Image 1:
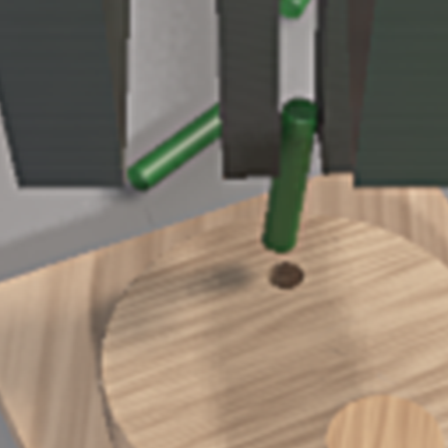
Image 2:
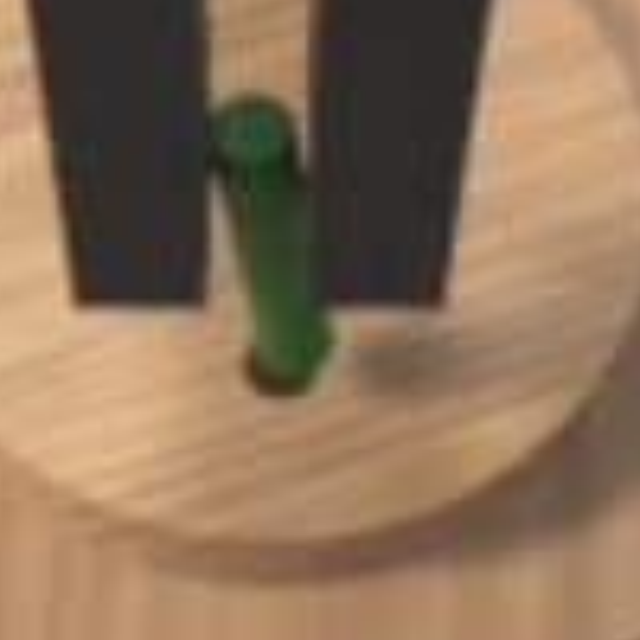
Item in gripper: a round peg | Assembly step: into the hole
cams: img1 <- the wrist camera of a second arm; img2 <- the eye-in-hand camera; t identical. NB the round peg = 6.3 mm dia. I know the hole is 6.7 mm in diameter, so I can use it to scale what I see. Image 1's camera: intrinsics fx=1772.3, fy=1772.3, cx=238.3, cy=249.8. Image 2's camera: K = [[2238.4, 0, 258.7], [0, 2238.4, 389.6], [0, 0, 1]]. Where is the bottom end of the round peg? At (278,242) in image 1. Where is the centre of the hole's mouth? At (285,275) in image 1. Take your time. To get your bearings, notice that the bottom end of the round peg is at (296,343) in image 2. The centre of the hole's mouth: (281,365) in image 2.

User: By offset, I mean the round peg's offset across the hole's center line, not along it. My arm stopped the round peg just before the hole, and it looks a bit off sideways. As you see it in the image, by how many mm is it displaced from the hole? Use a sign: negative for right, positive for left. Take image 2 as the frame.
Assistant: -1.2 mm

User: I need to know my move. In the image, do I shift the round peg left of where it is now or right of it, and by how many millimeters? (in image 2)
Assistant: Left of it, 1.2 mm

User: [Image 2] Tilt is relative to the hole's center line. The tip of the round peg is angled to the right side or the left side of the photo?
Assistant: It is angled to the right side.

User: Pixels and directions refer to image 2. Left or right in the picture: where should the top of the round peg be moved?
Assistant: Right

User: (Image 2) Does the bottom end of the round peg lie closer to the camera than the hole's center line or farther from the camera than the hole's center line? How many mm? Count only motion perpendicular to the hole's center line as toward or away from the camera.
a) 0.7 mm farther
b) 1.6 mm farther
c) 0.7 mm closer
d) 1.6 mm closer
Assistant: d
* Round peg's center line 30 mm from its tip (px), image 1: (300,115)
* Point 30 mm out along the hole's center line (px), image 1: (286,152)
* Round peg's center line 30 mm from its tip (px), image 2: (252,140)
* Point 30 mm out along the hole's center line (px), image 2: (285,173)
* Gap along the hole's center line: 6.9 mm
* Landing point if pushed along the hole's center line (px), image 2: (295,382)
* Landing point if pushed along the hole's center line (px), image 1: (278,269)

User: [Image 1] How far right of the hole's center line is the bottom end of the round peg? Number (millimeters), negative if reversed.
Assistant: -1.2

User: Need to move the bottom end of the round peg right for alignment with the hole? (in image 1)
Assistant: Yes

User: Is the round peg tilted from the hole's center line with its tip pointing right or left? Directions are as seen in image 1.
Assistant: Left

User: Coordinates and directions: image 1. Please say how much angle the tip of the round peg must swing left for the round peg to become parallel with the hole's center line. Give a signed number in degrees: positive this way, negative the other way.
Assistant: -7
